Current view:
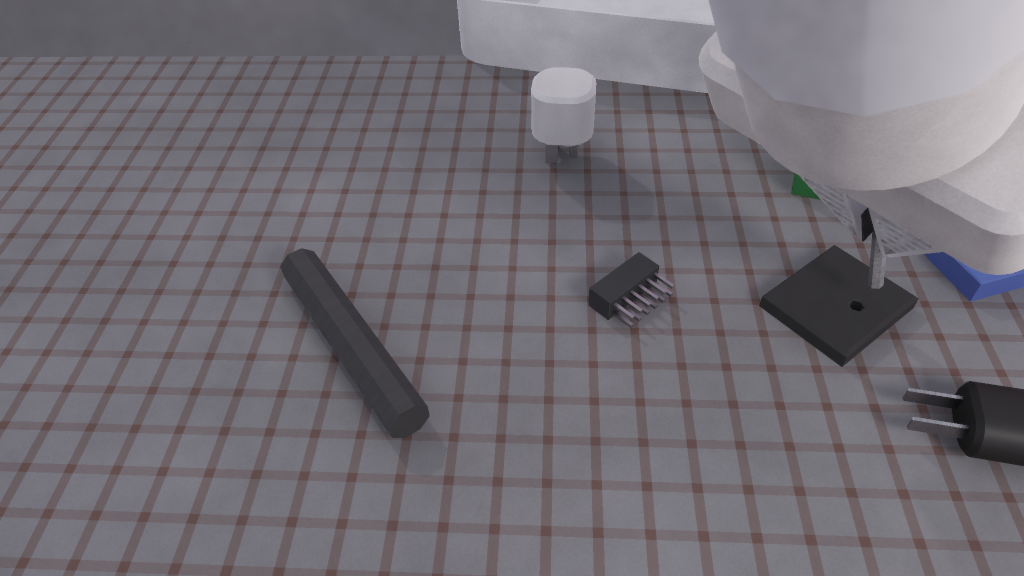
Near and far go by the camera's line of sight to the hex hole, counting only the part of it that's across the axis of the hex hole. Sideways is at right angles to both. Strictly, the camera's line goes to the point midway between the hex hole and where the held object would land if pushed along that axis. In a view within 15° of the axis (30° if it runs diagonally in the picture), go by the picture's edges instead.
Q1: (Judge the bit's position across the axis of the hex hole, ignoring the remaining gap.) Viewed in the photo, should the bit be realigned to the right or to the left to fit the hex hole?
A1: Left
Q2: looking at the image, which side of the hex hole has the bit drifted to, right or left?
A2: right
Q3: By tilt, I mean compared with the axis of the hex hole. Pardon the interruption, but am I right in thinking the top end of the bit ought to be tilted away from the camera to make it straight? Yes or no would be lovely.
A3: No
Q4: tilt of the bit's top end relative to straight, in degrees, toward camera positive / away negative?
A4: -5°
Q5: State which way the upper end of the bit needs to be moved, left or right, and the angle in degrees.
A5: Right, 15 degrees
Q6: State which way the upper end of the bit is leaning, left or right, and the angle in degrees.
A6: Left, 15 degrees
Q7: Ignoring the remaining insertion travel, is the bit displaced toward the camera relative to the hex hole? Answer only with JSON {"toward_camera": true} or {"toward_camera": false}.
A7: {"toward_camera": false}
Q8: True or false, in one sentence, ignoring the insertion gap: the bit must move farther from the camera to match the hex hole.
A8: False, it must not move farther from the camera.
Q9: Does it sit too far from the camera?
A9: Yes.
